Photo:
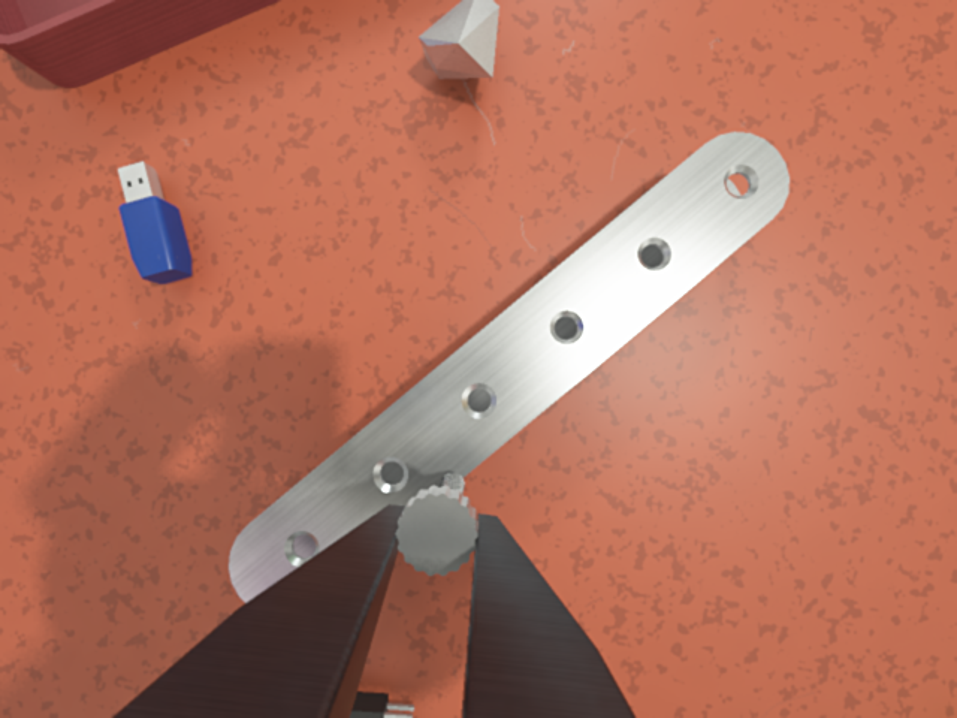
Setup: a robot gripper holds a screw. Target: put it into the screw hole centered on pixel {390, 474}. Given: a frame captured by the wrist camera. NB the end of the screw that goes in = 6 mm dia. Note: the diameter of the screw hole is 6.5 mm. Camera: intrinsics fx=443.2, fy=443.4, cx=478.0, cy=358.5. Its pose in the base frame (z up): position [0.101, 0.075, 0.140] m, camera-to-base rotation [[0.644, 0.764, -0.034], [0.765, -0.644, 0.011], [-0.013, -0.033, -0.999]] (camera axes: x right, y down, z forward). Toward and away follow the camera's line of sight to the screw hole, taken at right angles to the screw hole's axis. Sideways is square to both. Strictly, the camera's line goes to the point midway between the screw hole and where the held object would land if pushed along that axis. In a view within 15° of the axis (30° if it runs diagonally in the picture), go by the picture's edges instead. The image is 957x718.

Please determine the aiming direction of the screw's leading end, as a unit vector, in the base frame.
[0.00, 0.01, -1.00]

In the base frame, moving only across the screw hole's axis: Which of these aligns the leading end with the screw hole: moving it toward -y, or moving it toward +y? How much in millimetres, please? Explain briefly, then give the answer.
Move to the right ≈ -14.9 mm, along [0.95, 0.33, 0.00]
Move away from the viewer ≈ 7.1 mm, along [0.33, -0.95, 0.00]
y: -14.9 × 0.33 + 7.1 × -0.95 = -11.7 mm
Answer: -y, 11.7 mm

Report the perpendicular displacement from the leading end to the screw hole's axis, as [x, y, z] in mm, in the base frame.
[-11.8, -11.6, 0.0]

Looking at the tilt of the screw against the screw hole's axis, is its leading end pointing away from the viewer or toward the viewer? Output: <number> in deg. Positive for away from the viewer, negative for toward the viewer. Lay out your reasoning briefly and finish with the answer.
If it were straight, the screw would be seen about 14° from end-on
It's seen about 15° from end-on
Its rear end leans 15 - 14 = 1° away from the viewer, so its leading end points toward the viewer
Answer: -1

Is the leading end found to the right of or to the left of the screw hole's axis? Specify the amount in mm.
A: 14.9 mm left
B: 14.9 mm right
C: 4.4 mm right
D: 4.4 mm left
B
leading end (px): (452, 483)
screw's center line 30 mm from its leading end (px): (439, 524)
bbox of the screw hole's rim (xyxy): [378, 462, 403, 487]
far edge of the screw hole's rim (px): (384, 485)
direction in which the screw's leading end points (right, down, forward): [0.02, 0.03, 1.00]
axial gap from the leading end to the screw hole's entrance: 3.0 mm
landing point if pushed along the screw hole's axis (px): (453, 480)
